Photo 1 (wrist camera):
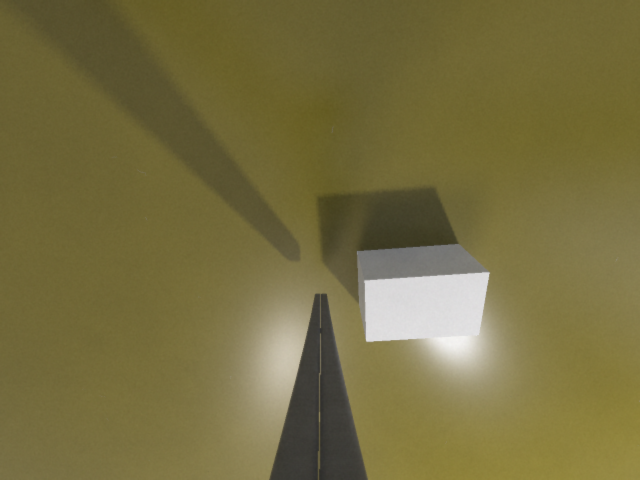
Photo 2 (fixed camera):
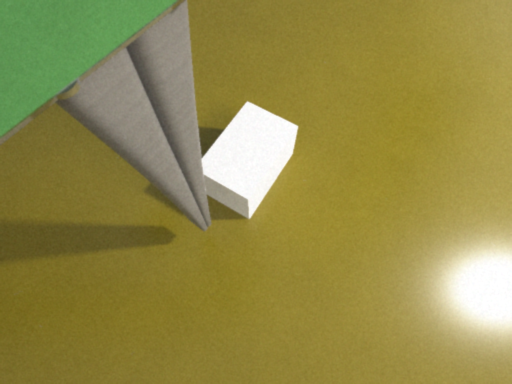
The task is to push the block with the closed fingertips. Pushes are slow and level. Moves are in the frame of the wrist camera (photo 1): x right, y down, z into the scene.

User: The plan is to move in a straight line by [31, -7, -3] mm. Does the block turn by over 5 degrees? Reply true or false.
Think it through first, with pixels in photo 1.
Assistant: The push goes from [320, 300] to [381, 287].
In photo 1, it goes mostly right.
The center of mass is at [414, 290]. Projected to the push's height, it's at [416, 294].
The push's line passes above the center of mass.
Pushing right, above the center of mass, turns it clockwise.
Answer: true

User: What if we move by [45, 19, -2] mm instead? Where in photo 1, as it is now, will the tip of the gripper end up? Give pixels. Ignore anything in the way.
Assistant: [409, 339]

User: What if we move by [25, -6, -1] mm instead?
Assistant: [369, 289]
